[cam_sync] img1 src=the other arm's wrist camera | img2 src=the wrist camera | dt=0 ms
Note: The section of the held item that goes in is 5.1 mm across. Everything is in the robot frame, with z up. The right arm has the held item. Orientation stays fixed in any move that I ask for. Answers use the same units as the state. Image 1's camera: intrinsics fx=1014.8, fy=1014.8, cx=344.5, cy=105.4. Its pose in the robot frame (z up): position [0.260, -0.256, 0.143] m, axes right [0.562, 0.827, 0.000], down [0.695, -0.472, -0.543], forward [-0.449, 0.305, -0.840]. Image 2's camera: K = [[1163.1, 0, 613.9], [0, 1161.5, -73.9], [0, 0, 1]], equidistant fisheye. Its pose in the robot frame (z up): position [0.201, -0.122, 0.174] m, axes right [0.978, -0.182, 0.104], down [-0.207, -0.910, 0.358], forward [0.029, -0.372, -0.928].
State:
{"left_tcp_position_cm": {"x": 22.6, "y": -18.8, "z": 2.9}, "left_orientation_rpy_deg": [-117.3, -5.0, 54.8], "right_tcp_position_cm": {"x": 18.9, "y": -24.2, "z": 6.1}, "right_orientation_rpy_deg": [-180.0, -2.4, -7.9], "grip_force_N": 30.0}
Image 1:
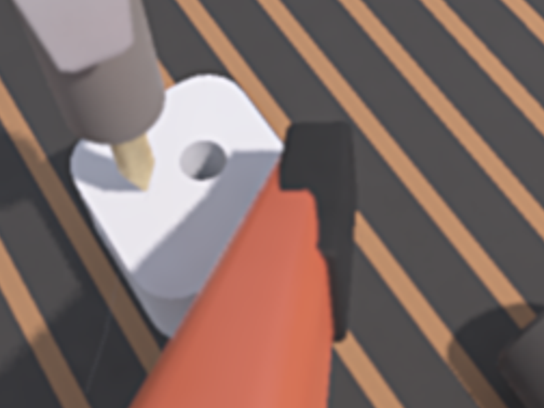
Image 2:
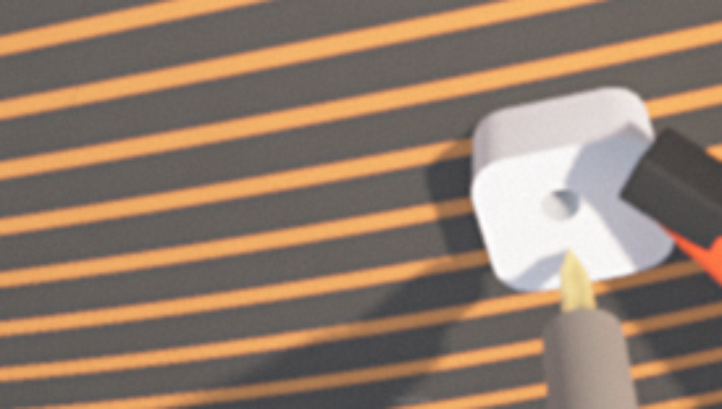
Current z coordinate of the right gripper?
6.1 cm
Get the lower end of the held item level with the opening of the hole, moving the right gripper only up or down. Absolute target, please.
{"x": 18.9, "y": -24.2, "z": 6.1}
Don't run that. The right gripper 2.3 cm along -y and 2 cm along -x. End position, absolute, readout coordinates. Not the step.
{"x": 16.9, "y": -26.5, "z": 6.1}
